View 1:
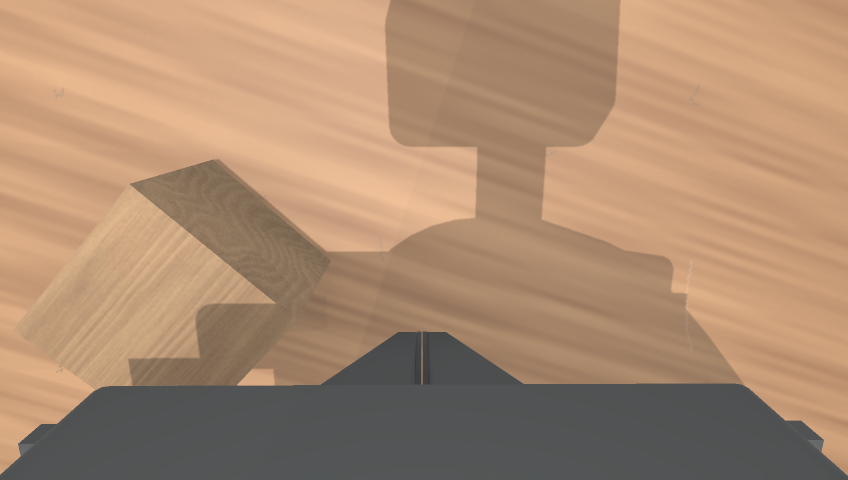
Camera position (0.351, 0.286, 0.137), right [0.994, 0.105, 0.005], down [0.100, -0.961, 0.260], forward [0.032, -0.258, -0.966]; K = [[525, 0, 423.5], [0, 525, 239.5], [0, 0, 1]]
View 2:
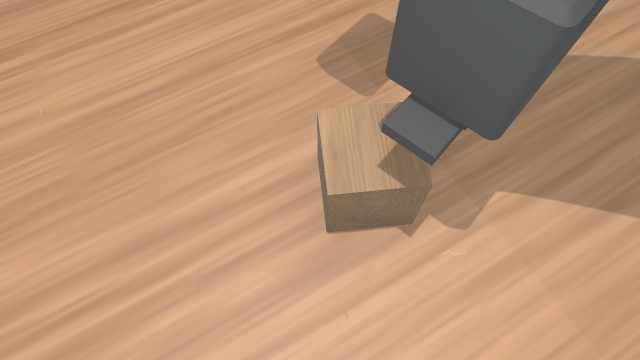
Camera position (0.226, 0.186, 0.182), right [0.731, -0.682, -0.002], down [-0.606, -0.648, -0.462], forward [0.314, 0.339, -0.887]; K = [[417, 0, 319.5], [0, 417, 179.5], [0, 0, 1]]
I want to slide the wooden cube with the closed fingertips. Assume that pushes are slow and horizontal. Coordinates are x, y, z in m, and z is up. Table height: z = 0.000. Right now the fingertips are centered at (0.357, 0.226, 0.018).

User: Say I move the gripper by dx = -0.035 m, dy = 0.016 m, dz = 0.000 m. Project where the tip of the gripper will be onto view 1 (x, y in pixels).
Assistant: (281, 272)

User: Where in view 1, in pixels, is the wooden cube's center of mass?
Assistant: (196, 290)

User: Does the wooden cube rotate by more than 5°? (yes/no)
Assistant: yes

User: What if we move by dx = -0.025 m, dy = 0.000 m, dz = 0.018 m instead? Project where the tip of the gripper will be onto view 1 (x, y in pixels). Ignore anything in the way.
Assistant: (307, 375)

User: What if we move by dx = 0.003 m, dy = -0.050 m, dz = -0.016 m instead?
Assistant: (413, 474)
